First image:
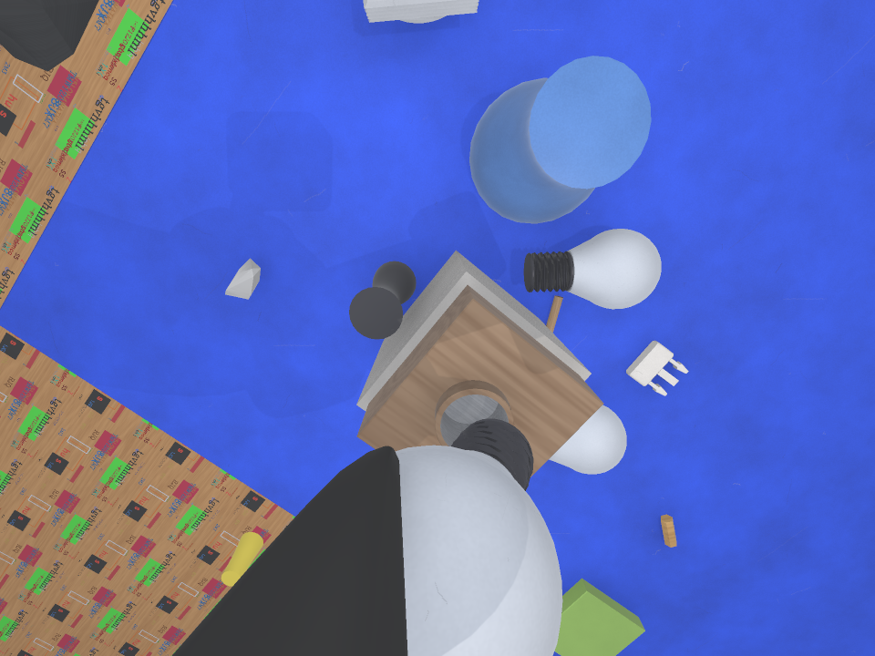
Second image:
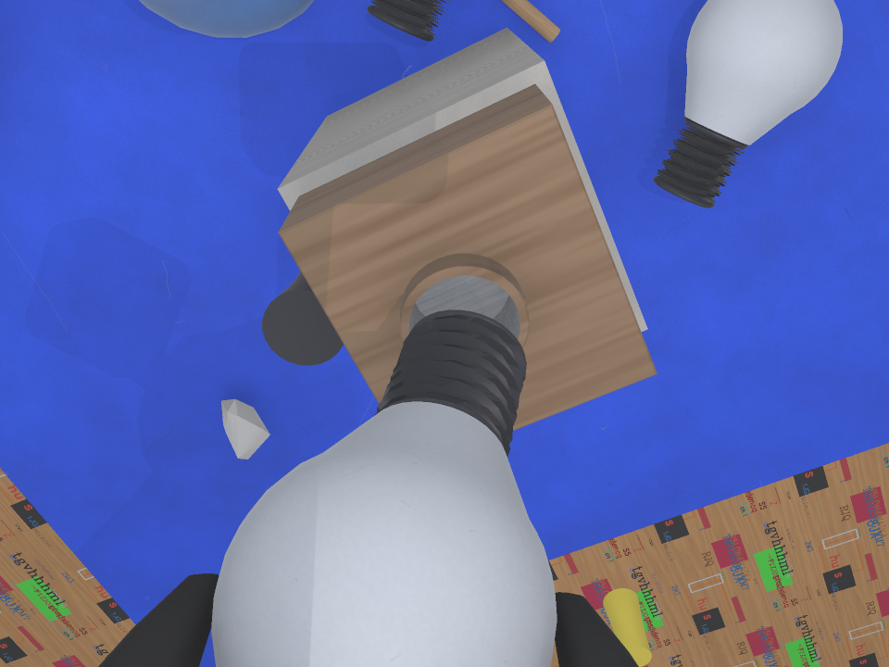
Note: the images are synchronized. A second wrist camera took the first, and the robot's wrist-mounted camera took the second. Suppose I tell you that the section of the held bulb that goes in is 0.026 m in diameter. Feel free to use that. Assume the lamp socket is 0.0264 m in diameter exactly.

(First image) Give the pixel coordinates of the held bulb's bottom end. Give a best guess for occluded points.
[494, 454]
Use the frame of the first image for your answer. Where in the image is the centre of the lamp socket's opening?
[474, 426]
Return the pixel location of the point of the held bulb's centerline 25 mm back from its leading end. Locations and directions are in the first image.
[474, 493]
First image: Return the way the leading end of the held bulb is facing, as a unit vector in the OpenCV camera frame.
[0.35, -0.15, 0.92]
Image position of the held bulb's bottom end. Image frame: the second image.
[466, 354]
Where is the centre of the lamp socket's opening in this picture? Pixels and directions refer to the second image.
[464, 327]
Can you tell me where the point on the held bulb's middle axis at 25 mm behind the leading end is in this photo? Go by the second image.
[437, 447]
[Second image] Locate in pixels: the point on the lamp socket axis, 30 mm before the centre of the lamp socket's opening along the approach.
[470, 392]
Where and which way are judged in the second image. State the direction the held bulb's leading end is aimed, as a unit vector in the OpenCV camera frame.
[0.23, -0.65, 0.72]
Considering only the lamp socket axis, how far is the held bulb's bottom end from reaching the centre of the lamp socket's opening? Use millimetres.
24 mm
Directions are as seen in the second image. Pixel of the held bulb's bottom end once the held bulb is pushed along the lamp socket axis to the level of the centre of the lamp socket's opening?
[462, 306]
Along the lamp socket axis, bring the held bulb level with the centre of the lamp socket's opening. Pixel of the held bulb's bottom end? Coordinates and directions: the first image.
[486, 419]
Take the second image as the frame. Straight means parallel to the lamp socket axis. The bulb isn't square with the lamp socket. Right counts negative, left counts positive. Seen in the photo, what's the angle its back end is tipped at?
16°
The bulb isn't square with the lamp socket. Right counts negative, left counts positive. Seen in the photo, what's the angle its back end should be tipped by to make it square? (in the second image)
-16°
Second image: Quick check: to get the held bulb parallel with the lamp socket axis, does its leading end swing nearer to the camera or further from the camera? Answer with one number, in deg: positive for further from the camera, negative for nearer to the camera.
15
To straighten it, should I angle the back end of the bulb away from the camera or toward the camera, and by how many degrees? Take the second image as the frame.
Toward the camera, 15 degrees
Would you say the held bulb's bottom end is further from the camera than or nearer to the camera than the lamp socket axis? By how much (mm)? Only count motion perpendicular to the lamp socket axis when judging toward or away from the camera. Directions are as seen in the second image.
5 mm nearer
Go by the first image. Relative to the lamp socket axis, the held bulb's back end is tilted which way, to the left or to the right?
Left
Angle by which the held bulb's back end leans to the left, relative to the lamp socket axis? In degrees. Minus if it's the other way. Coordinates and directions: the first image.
19
